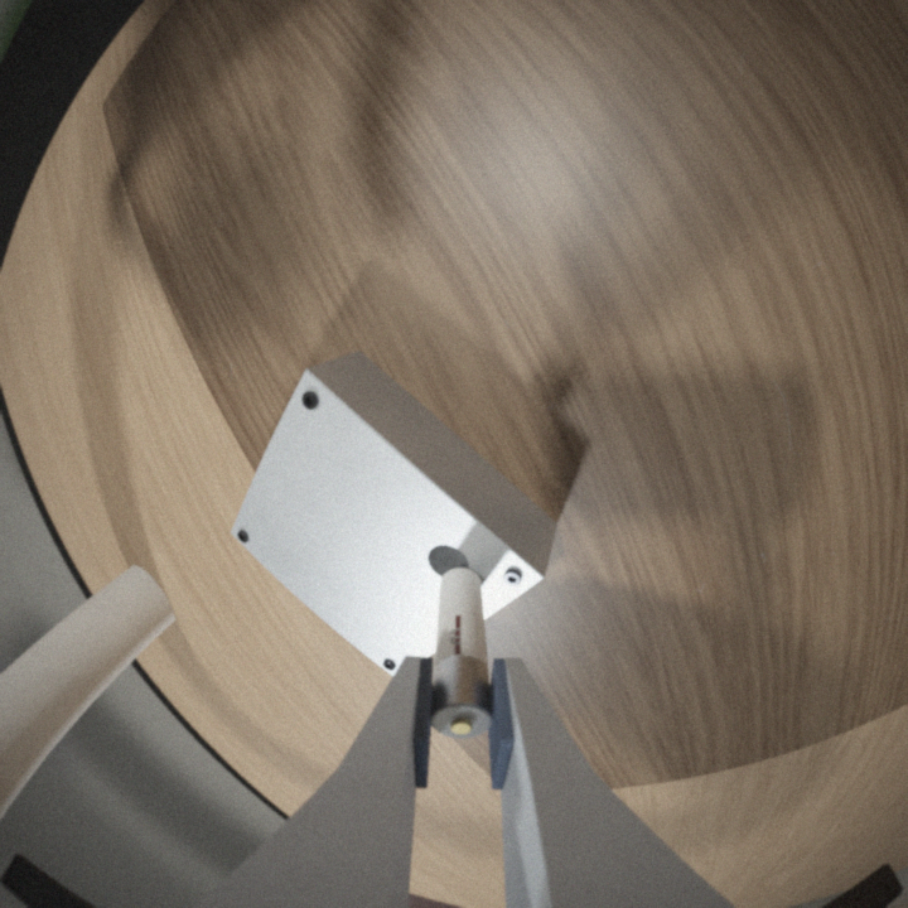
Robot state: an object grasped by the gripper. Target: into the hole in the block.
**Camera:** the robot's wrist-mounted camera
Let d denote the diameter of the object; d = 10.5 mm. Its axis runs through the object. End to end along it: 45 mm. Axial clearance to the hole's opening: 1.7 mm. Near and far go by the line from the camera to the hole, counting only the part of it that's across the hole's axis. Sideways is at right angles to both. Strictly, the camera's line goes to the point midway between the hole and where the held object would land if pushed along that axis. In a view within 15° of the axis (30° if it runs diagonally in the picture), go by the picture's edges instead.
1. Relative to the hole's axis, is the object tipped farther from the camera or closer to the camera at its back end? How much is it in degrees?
Closer, 13 degrees
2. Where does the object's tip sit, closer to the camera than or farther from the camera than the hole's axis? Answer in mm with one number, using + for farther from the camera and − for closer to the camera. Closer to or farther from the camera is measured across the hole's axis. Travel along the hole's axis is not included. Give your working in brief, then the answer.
Tip at (460, 584), hole at (448, 562)
Gap along the axis ≈ 1.7 mm
Pushed straight in, it lands at (462, 580)
Its miss has a component of 8.9 px farther from the camera
Scale that way ≈ 2.89 px/mm
Offset = 8.9 / 2.89 = 3.1 mm
=> +3.1
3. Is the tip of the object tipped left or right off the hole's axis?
Left
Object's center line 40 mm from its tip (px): (461, 706)
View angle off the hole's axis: 42 degrees
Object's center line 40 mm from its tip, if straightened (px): (394, 710)
